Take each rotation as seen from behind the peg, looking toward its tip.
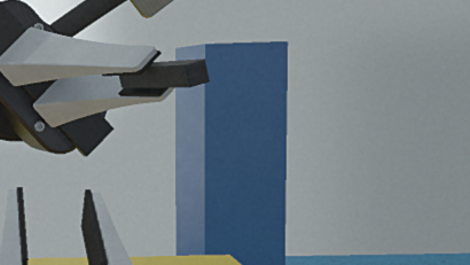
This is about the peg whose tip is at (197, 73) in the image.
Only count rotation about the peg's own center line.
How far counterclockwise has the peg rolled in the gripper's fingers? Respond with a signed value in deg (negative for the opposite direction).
29
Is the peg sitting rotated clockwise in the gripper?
no
